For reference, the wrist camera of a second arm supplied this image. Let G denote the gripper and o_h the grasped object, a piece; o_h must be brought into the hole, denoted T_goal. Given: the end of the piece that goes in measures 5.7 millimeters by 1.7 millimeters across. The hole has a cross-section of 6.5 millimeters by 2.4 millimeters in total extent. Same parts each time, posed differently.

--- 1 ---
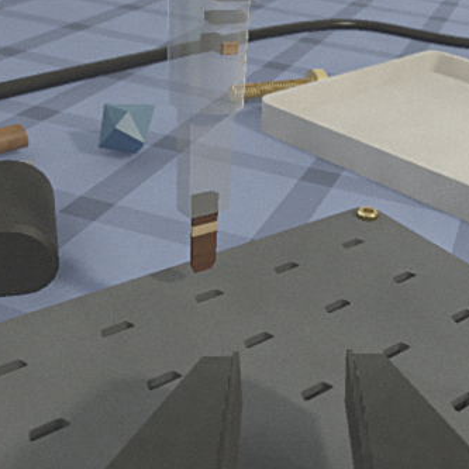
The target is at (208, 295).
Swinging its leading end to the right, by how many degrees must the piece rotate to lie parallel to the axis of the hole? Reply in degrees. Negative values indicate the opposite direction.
2
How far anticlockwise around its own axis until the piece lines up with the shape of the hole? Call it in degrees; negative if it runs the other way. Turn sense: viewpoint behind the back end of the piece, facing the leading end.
-1
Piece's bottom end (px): (201, 269)

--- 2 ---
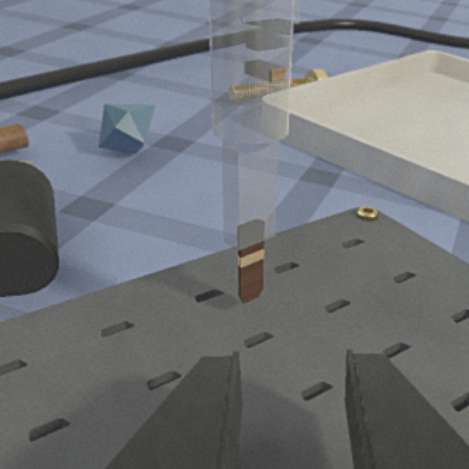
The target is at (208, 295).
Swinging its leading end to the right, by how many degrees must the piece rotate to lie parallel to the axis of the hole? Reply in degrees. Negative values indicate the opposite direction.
-2
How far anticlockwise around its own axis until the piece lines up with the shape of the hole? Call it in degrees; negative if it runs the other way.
-5
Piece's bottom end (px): (249, 299)

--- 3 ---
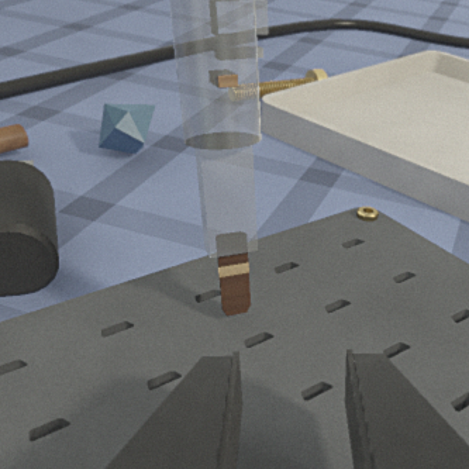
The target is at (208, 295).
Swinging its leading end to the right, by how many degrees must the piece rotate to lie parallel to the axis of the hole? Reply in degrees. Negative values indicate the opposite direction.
-5
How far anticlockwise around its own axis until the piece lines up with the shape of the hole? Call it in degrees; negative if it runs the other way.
19
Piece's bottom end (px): (236, 312)

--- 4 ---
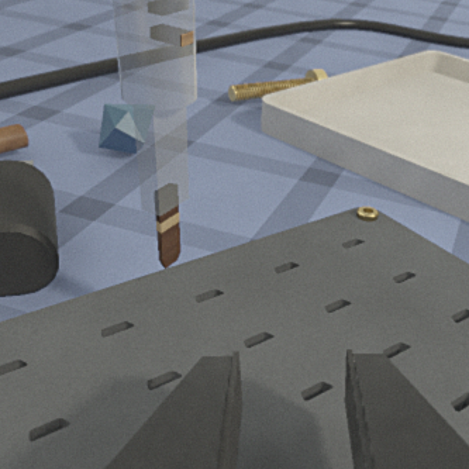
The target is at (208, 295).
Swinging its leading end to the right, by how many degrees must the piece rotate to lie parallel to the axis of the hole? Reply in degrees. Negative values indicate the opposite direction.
-1
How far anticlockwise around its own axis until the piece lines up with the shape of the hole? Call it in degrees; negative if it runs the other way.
-22
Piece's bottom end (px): (169, 263)

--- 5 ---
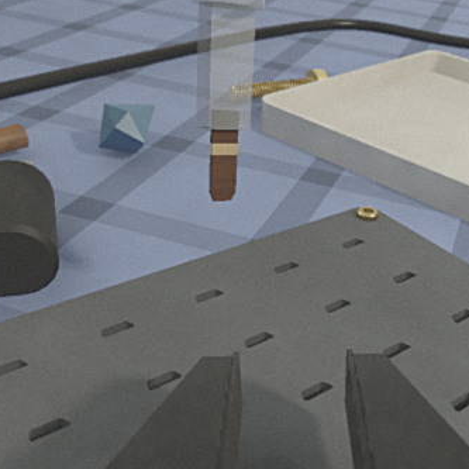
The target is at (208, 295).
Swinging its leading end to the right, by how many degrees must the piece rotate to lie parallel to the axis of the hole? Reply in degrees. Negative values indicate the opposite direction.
1
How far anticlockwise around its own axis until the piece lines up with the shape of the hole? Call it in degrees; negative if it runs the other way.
1
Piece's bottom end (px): (220, 200)

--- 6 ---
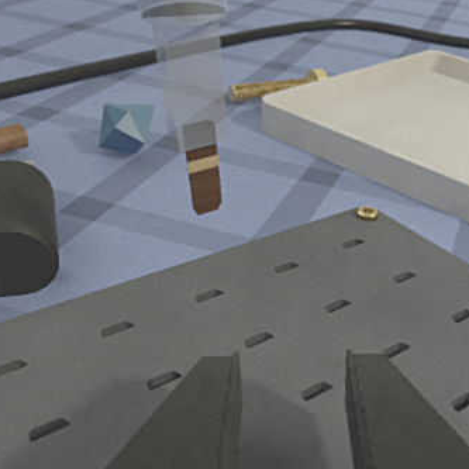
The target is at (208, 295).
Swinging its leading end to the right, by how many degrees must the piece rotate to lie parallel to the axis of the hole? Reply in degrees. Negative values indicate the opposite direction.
-6
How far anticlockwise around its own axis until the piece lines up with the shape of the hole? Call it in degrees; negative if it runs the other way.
8
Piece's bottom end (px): (206, 211)

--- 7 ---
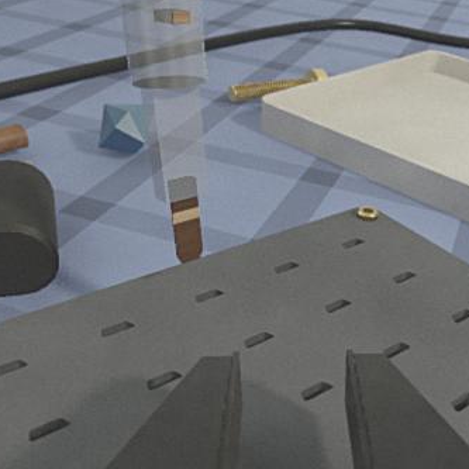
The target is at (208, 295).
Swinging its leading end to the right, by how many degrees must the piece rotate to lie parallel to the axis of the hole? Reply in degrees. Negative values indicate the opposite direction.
-5
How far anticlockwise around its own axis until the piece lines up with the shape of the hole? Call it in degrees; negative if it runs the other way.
0
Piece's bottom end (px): (189, 260)

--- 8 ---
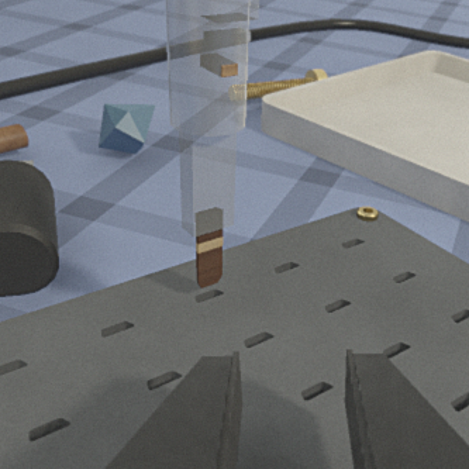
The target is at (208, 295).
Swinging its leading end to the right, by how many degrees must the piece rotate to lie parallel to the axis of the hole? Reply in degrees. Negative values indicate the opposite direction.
0
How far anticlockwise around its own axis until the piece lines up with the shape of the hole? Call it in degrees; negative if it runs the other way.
0
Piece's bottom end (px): (208, 284)
